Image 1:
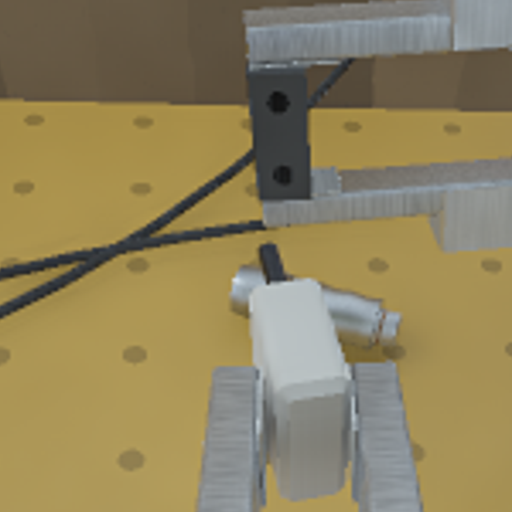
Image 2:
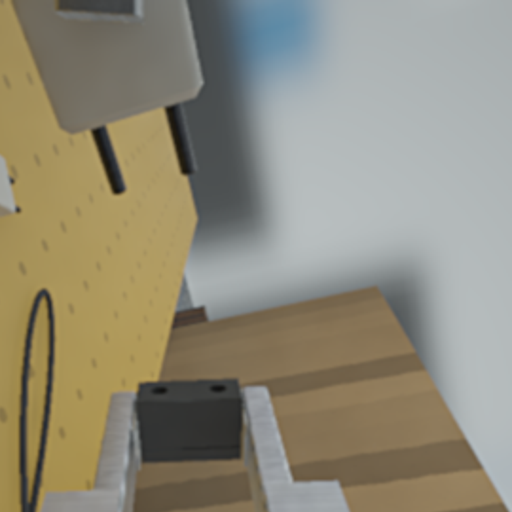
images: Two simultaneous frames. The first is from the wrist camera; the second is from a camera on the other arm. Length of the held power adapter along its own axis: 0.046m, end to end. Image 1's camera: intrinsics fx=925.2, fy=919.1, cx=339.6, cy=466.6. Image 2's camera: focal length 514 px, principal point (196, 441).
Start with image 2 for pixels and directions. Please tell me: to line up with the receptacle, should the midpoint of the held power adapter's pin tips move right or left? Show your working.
Tip at (154, 183), receptacle at (188, 389)
Gap along the axis ≈ 59.9 mm
Pushed straight in, it lands at (166, 385)
Its miss has a component of 21.6 px left
Scale that way ≈ 3.07 px/mm
Offset = 21.6 / 3.07 = 7.0 mm
Answer: right
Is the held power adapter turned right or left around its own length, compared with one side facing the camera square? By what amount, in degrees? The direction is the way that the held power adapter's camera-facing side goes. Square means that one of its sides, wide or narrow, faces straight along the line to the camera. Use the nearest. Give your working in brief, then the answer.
Across its tip, its midline runs from (112, 194) to (196, 171)
Square to the camera, that would run from (112, 196) to (196, 169)
So it's rolled about 7° left
Answer: left, 7 deg
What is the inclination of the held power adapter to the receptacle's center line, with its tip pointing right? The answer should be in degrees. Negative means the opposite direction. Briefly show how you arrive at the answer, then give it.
Tip at (154, 183)
30 mm back along its center line: (113, 45)
If it were straight, that would be at (145, 39)
The difference has a component of 30.4 px left
At about 4.38 px/mm, that's 30.4 / 4.38 = 6.9 mm
Its back end leans asin(6.9 / 30) = 13° that way, so its tip points right
Answer: 13
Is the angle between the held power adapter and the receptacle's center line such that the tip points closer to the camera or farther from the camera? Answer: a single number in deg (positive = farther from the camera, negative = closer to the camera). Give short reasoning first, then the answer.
If it were straight, the held power adapter would be seen about 84° from end-on
It's seen about 74° from end-on
Its back end leans 84 - 74 = 10° closer to the camera, so its tip points farther from the camera
Answer: 10
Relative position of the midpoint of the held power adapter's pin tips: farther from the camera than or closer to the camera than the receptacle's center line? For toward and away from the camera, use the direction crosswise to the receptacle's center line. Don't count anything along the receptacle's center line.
farther
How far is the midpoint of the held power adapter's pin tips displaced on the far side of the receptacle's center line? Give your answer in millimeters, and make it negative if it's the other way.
3.3
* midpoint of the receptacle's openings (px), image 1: (280, 140)
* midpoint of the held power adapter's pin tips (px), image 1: (268, 284)
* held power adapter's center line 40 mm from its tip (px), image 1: (309, 427)
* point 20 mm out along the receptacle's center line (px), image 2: (186, 330)
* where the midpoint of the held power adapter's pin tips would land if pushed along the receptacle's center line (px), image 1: (270, 167)
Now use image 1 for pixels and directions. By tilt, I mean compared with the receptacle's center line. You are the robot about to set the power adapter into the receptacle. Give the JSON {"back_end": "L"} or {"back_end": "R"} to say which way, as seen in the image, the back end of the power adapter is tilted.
{"back_end": "R"}
